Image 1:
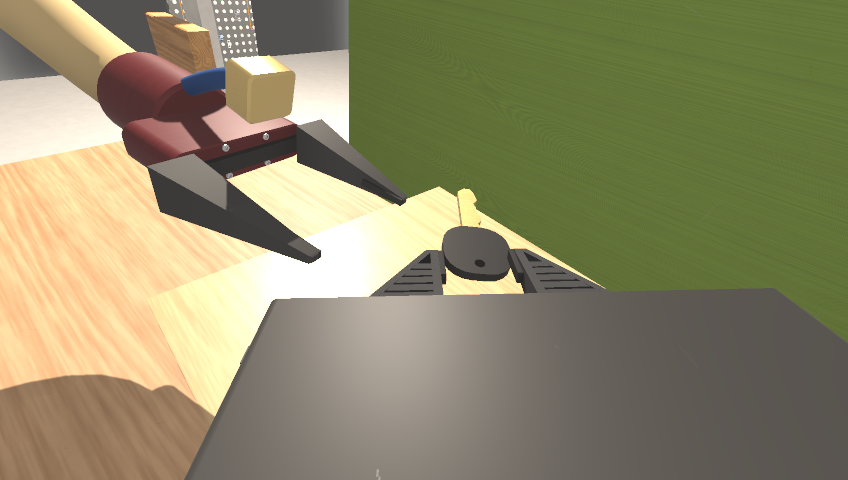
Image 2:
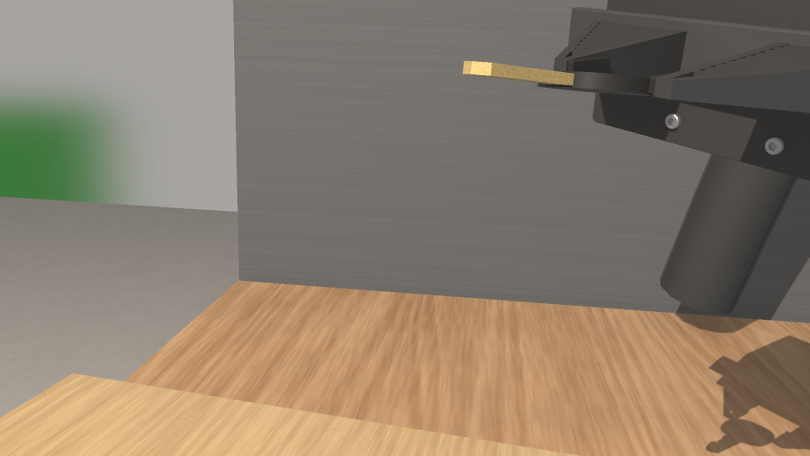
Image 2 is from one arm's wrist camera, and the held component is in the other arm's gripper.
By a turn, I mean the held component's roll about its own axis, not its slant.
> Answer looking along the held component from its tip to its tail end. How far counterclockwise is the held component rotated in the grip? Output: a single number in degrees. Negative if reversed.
8
